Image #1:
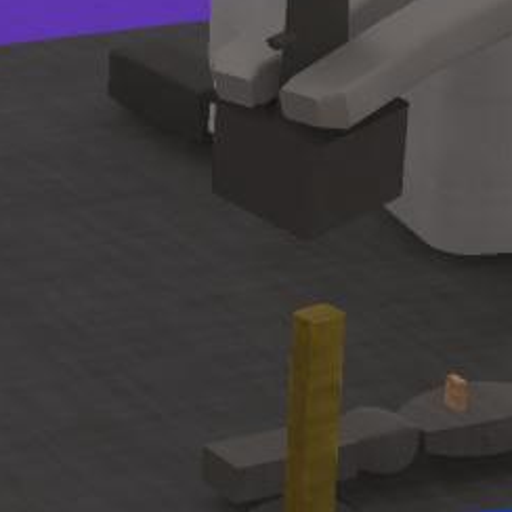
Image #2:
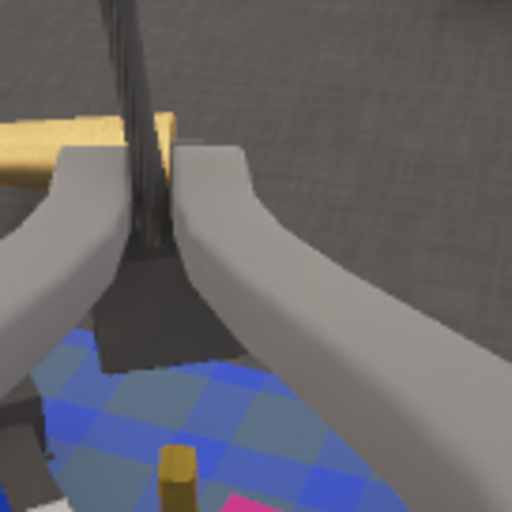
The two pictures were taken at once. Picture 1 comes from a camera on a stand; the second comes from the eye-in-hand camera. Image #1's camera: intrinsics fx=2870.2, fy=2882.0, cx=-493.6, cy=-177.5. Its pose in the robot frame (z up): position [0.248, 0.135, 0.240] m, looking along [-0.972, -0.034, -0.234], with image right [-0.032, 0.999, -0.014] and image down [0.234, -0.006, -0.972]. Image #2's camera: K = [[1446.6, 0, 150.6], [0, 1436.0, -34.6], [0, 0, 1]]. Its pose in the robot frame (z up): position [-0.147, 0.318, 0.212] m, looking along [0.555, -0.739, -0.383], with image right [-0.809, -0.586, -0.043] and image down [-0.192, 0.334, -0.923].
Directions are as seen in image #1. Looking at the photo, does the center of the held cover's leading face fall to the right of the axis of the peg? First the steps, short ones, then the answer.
Lower end at [305, 193], peg at [319, 313]
Gap along the axis ≈ 15.6 mm
Pushed straight on, it lands at [299, 318]
Its miss has a component of 20.2 px to the left
Scale that way ≈ 8.79 px/mm
Offset = 20.2 / 8.79 = 2.3 mm
Answer: No

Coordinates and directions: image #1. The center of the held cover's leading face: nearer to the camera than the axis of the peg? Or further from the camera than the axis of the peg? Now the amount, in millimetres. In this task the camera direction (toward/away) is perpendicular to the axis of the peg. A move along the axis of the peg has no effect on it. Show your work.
Image #1: lower end at [305, 193], peg at [319, 313]
Image #2: lower end at [174, 326], peg at [177, 463]
Let g be the gap along the axis, d the offset away from image #1's camera, and s the offset to the right in image #1
s ≈ -2.3 mm
In image #1 it looks 13.6 mm out along the axis: 0.92 g + 0.38 d = 13.6
In image #2 it looks 13.8 mm out along the axis: 0.75 g - 0.52 d - 0.41 s = 13.8
Solving: g = 15.7 mm, d = -2.1 mm
Answer: Nearer, 2.1 mm

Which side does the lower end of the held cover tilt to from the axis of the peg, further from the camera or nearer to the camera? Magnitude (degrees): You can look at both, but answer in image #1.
Further, 10°

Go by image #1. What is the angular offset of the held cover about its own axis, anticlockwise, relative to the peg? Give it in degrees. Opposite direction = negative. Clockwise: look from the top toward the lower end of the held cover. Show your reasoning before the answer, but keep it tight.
Across its lower end, its midline runs from [256, 168] to [357, 219]
Matched to the peg, that would run from [259, 166] to [353, 221]
So it's rolled about 5° anticlockwise
Answer: 5

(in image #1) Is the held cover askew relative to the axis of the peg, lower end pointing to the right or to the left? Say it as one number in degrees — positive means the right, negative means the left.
0
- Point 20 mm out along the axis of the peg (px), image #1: [328, 153]
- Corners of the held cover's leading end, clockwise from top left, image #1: [206, 191], [304, 145], [406, 195], [307, 244]
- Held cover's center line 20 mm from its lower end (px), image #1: [315, 41]
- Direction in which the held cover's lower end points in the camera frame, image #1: [0.06, 0.92, 0.40]
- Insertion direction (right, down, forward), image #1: [0.01, 0.97, 0.23]
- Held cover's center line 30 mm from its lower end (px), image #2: [128, 62]
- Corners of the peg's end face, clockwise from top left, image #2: [161, 445], [196, 445], [194, 481], [157, 480]
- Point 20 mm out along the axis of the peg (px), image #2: [170, 310]
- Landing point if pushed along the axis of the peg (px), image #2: [180, 442]

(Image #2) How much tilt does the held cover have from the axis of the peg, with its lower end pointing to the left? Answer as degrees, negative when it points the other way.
-7

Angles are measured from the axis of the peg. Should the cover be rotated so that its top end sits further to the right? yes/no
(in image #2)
yes
